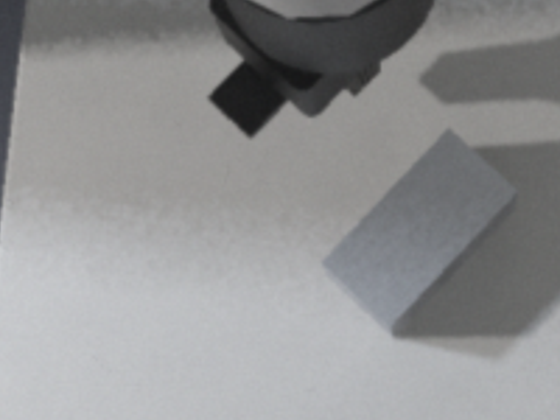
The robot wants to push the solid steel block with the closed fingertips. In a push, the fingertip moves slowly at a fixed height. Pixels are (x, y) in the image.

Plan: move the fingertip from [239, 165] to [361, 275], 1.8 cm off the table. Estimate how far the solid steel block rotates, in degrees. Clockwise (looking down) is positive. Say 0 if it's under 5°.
-22
